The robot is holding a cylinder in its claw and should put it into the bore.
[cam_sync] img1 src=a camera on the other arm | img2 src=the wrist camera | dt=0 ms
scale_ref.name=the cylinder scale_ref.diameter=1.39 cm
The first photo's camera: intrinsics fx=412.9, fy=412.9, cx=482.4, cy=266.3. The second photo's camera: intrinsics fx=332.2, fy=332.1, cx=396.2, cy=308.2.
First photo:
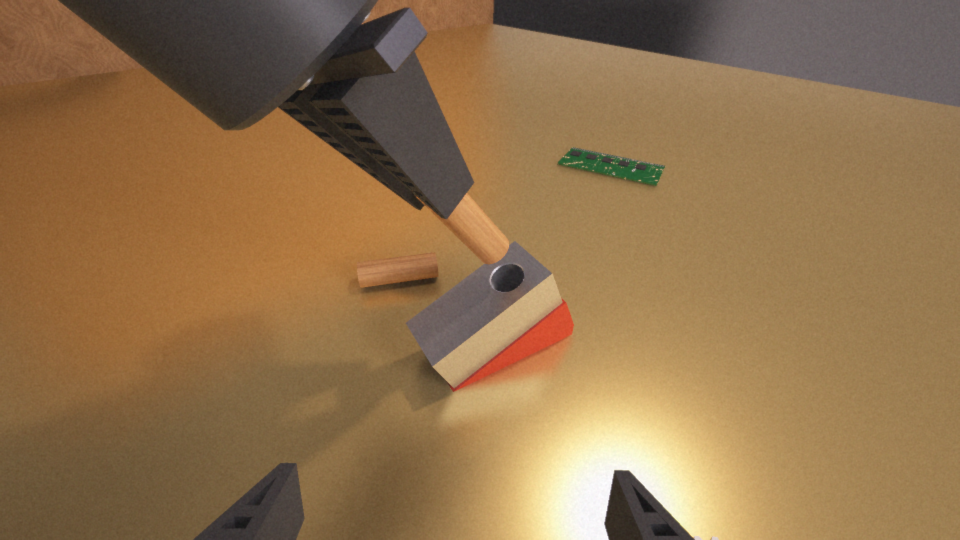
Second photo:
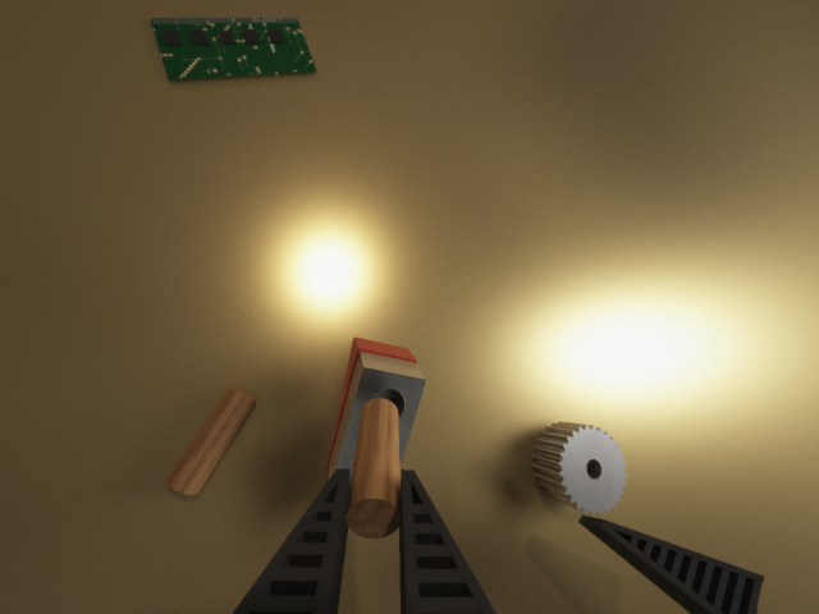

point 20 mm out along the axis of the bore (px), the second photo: (396, 432)
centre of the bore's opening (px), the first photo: (506, 277)
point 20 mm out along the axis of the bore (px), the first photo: (491, 246)
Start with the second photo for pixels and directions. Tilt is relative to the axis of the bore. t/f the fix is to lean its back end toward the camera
true
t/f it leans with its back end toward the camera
false
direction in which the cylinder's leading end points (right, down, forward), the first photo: [0.54, 0.53, 0.65]
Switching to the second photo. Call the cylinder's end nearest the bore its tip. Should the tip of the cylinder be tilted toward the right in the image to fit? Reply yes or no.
no
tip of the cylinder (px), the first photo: (494, 249)
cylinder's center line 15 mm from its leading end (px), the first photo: (473, 228)
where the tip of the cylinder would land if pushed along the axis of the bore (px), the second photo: (375, 399)
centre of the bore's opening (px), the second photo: (387, 406)
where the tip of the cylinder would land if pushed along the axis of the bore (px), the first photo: (503, 267)
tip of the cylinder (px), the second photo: (379, 414)
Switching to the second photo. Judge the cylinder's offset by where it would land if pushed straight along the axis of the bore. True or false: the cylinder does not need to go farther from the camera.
False
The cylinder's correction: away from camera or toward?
Away from the camera.
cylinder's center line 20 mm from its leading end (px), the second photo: (377, 454)
